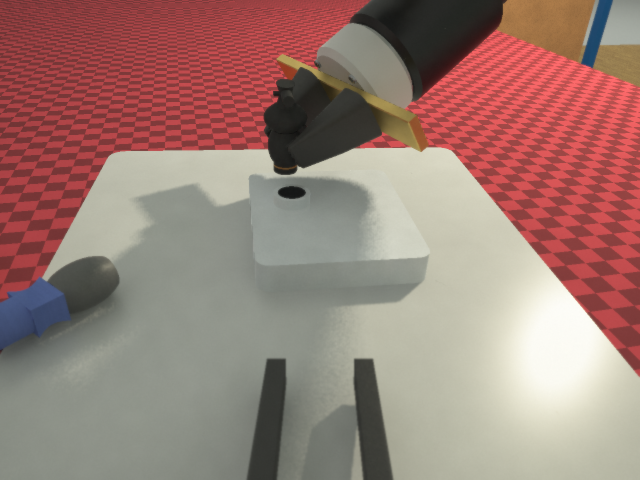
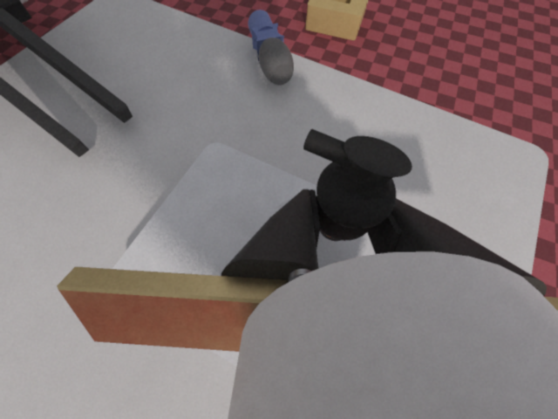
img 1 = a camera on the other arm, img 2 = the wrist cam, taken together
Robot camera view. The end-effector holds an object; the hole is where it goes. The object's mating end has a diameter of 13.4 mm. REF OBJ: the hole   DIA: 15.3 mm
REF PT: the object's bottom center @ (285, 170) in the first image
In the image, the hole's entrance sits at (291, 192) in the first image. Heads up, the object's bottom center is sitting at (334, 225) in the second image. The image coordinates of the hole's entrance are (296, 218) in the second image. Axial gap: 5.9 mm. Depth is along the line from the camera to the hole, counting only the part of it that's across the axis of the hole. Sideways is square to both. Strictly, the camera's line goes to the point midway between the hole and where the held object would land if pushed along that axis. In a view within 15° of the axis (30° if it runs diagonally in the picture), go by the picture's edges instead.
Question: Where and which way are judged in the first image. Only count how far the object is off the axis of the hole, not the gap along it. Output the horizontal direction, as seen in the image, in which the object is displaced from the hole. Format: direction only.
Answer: left
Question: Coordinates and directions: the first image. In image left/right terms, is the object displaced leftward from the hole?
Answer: Yes
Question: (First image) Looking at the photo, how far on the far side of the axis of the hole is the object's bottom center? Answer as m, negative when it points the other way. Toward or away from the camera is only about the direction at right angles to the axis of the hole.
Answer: 0.0154
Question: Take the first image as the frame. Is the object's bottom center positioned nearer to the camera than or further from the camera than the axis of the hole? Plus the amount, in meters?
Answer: 0.0154 m further
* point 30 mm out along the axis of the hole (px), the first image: (292, 140)
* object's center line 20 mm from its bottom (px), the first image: (285, 136)
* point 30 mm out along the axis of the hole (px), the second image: (302, 185)
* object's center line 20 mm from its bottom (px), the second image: (346, 206)
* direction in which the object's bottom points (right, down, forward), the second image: [-0.01, 0.40, 0.92]
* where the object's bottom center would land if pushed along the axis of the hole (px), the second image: (331, 230)
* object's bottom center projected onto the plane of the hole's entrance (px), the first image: (285, 179)
